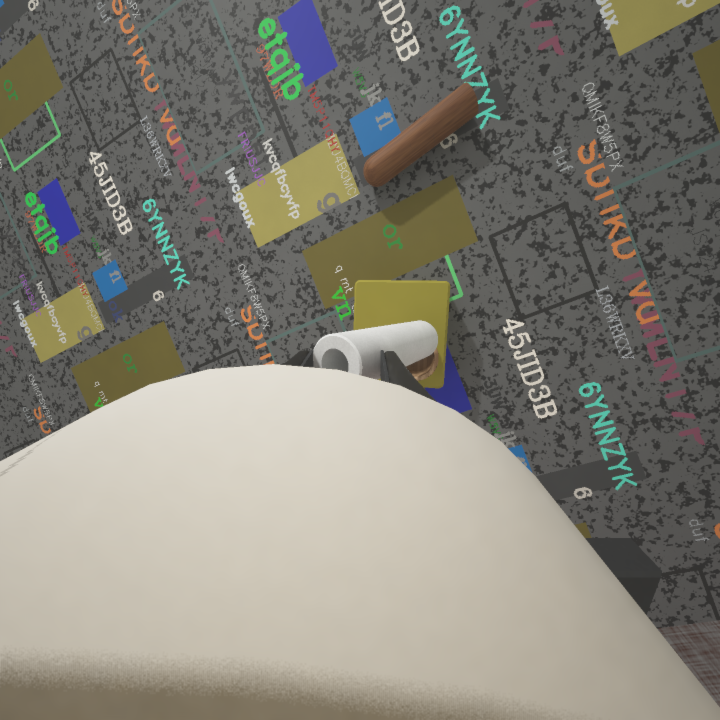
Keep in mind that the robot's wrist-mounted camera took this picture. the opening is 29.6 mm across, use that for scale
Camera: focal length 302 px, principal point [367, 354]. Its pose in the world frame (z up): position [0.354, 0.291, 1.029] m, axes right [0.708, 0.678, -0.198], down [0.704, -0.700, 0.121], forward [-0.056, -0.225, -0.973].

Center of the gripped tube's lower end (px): [419, 339]
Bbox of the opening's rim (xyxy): [395, 338, 434, 377]
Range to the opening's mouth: 23.2 cm
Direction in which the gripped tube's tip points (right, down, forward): [0.51, -0.15, 0.85]
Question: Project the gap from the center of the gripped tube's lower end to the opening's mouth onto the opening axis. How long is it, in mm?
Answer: Hard to tell when looking along the axis: about 0 to 20 mm. A look from the side would help.
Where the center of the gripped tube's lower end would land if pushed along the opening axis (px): [420, 338]
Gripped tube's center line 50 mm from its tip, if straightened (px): [417, 345]
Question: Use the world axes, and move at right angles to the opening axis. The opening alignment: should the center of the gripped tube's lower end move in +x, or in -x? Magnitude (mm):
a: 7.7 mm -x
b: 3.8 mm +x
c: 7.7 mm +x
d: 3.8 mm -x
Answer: c
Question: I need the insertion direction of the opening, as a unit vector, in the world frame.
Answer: [0.00, 0.00, -1.00]
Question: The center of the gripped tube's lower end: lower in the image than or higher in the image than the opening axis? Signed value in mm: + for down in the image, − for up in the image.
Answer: -15.1
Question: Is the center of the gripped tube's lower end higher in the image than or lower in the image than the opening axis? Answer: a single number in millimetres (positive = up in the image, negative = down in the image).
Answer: 15.1
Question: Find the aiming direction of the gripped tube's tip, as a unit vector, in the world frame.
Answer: [0.20, 0.26, -0.94]
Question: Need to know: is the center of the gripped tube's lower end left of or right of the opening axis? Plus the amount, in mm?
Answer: Right, 3.9 mm
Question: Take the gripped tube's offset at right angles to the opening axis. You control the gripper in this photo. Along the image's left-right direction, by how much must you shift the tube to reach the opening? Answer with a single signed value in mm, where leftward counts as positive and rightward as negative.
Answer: +3.9 mm
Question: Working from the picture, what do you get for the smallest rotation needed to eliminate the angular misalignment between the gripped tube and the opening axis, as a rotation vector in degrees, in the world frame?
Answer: [-15, 12, 0]
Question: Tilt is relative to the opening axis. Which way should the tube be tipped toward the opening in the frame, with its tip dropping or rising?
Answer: dropping
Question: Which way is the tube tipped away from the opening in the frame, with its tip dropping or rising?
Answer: rising
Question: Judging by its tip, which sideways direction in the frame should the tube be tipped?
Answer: Left
